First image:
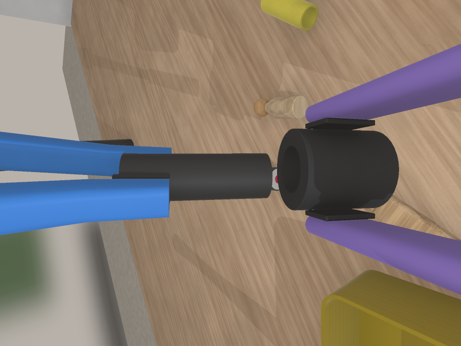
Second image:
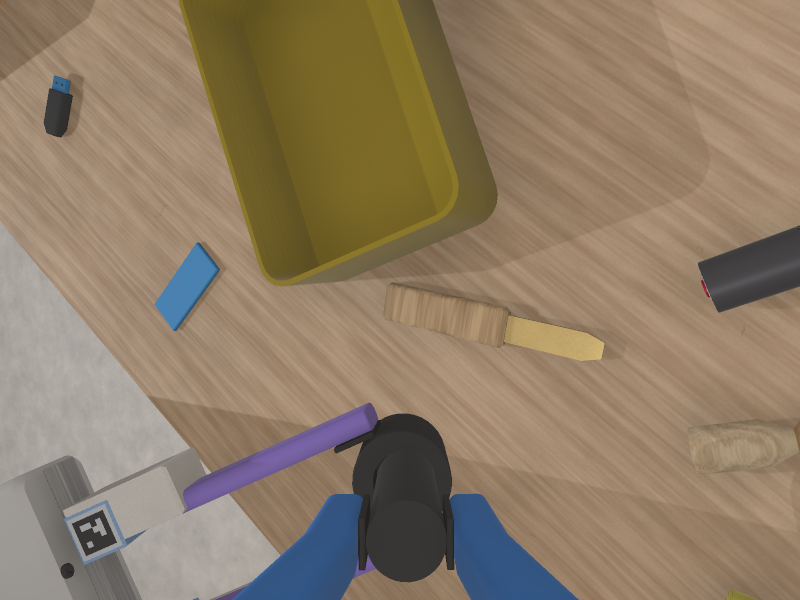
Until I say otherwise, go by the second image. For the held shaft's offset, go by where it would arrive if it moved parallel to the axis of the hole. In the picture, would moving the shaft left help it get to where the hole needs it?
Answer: Yes
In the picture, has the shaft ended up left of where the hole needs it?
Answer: No
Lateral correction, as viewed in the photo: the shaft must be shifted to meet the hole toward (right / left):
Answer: Left
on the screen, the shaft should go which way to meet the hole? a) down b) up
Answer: a
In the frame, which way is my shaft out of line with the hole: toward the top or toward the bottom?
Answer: top
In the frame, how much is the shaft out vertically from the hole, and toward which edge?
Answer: 3.4 mm, toward the top edge
